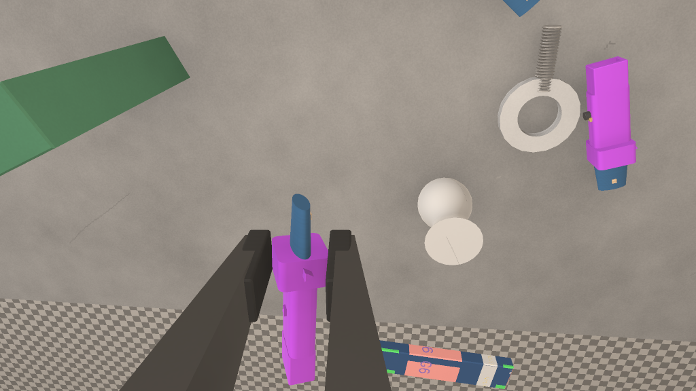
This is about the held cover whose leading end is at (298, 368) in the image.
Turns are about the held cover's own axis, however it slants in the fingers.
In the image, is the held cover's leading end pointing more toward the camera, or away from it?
Away

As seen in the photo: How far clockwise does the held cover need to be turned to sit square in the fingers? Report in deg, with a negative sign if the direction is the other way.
+18.2

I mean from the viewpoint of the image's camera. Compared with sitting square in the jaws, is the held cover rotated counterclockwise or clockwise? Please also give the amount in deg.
Counterclockwise, 18.2°

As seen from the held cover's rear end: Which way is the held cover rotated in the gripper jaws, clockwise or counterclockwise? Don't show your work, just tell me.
Counterclockwise
